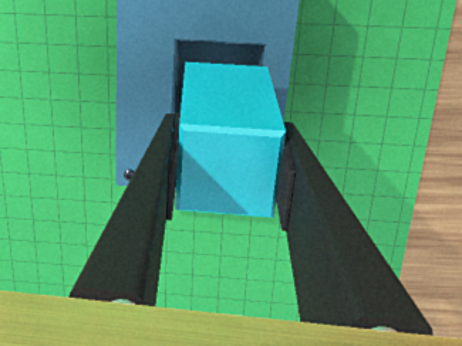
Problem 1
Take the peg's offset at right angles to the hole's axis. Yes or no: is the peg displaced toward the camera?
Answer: No

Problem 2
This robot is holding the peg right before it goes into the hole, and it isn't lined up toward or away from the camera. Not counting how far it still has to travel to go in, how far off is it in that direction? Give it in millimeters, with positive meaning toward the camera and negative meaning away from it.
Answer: -1.3 mm

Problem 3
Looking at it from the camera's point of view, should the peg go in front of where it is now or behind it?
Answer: front

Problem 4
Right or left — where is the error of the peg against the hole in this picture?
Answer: Right

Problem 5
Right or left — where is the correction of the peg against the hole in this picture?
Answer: Left

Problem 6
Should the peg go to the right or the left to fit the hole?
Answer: It should go to the left.
